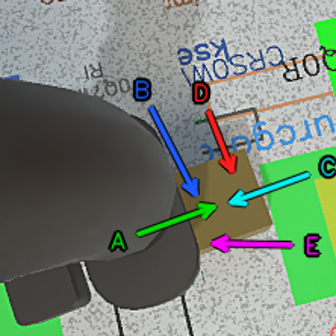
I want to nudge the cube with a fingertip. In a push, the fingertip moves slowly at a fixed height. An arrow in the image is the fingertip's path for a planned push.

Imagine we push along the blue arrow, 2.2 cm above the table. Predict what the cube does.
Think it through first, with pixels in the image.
The push goes from [151, 108] to [195, 193].
In the image, it goes mostly down.
The center of mass is at [220, 204].
The push's line passes left of the center of mass.
Pushing down, left of the center of mass, turns it counterclockwise.
Answer: It slides, and turns counterclockwise by about 15° (seen from above).
